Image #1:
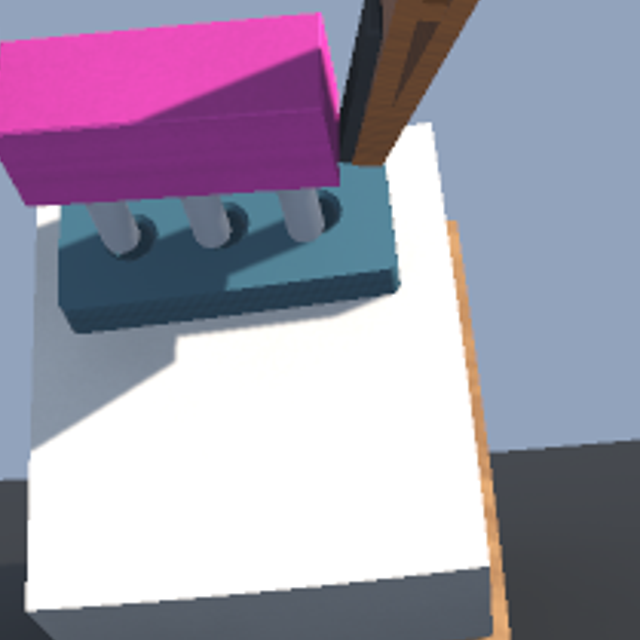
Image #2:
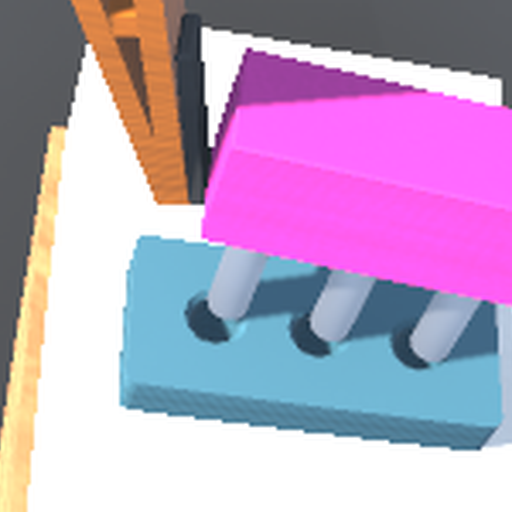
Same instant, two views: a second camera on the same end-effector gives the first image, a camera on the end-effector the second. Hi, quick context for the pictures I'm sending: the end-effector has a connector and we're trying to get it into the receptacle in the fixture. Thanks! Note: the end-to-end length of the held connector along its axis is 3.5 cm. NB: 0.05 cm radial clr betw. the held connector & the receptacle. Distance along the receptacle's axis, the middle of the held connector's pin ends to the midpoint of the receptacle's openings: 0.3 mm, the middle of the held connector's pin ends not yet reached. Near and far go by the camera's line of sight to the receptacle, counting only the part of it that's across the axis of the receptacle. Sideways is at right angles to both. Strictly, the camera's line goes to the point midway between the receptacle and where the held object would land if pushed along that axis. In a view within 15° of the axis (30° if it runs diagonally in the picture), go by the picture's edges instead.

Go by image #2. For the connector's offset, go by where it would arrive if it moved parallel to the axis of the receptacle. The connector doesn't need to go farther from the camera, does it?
No, it doesn't.
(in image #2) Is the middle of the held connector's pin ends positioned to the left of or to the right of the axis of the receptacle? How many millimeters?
1 mm right
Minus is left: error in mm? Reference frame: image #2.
1 mm
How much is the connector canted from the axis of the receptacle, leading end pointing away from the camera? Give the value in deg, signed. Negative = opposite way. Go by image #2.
-2
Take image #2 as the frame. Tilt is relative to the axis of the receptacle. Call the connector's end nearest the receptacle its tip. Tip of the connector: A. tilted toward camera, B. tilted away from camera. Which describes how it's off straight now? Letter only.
A
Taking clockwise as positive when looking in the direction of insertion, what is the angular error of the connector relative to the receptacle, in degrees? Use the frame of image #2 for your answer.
5°
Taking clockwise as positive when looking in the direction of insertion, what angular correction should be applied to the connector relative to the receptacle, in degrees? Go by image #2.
-5°
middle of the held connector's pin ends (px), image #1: x=212, y=231
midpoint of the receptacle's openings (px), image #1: x=221, y=225
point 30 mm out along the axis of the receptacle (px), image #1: x=173, y=86
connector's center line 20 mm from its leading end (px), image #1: x=181, y=148
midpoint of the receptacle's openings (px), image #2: x=319, y=331
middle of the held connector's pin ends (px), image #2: x=329, y=323
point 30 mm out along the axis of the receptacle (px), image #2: x=395, y=183
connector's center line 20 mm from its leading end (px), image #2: x=378, y=224
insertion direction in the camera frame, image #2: [-0.25, 0.54, 0.80]
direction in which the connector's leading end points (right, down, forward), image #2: [-0.25, 0.57, 0.78]
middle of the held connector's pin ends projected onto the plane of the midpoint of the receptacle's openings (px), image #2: x=329, y=324
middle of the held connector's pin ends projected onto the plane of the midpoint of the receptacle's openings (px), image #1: x=213, y=233
